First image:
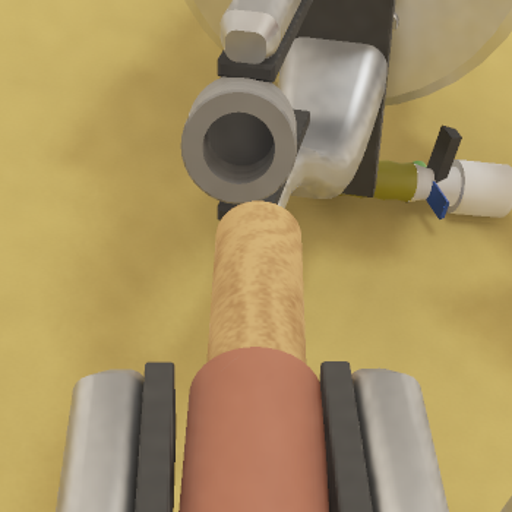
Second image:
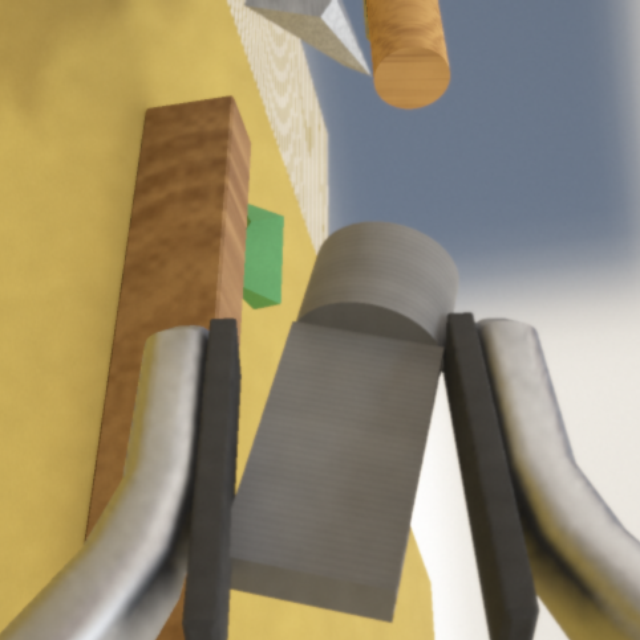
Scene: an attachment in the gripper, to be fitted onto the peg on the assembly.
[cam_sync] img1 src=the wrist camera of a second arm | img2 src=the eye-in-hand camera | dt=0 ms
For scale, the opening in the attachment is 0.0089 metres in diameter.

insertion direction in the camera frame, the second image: [-0.04, -0.79, 0.61]
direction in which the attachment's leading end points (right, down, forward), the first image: [-0.02, 0.42, -0.91]
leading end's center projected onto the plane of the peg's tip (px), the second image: (371, 97)
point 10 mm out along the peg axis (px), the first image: (259, 187)
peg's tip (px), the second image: (412, 78)
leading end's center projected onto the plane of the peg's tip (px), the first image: (232, 274)
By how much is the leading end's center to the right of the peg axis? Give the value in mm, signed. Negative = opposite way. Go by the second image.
-5
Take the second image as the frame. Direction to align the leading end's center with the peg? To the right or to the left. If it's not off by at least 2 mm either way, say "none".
right
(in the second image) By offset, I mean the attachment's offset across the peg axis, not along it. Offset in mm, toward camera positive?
-2 mm
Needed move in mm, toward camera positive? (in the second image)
2 mm
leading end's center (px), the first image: (238, 148)
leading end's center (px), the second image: (387, 272)
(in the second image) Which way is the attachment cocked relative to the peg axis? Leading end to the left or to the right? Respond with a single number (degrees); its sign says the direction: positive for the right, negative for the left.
14
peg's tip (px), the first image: (258, 238)
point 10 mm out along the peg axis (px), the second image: (419, 137)
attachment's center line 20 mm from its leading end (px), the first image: (244, 113)
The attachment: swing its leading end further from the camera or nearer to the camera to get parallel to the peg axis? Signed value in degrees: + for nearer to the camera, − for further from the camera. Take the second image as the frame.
3
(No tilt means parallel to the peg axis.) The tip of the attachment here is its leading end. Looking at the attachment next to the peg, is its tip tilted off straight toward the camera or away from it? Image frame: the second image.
Its tip is tilted off away from the camera.
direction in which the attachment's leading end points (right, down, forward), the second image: [0.21, -0.76, 0.62]
